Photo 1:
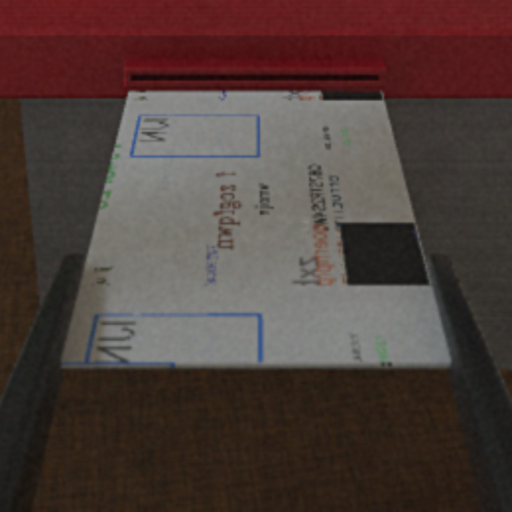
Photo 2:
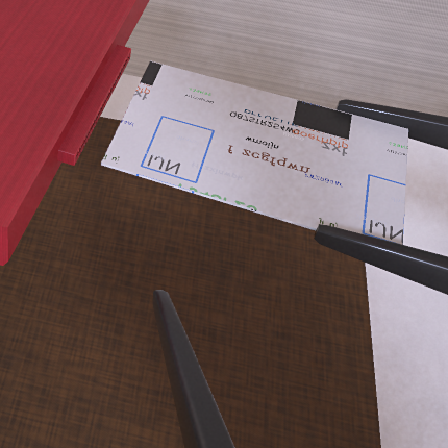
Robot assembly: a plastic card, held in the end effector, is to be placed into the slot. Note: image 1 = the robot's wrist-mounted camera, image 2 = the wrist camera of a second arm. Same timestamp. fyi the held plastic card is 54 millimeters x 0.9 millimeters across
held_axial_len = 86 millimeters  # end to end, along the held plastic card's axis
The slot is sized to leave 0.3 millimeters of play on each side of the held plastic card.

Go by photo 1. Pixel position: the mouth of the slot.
(255, 78)
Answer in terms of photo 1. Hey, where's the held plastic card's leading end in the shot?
(255, 92)
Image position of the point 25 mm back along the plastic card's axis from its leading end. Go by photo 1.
(255, 150)
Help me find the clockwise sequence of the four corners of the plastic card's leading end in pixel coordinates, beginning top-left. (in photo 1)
(135, 91), (375, 90), (375, 94), (135, 94)
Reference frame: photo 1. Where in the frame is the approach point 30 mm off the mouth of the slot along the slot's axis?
(255, 143)
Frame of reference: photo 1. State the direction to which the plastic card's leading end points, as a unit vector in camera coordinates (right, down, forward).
[0.00, -0.39, 0.92]
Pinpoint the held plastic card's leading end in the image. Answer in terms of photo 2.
(127, 108)
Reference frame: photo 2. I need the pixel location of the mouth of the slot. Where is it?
(105, 102)
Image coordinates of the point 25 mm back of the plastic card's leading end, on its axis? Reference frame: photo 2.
(202, 130)
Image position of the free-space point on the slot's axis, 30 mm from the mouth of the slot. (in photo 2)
(195, 128)
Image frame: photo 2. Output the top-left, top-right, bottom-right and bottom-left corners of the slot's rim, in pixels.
(129, 55), (129, 59), (77, 157), (77, 153)
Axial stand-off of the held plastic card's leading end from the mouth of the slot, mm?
7.5 mm
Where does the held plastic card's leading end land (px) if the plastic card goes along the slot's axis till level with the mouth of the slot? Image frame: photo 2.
(105, 102)
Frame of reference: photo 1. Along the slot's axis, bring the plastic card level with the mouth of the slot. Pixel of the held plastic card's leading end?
(255, 78)
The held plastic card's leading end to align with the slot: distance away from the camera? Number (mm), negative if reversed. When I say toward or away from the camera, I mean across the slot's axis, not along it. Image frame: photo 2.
0.0
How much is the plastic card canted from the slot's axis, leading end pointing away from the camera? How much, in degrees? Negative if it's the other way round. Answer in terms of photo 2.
0
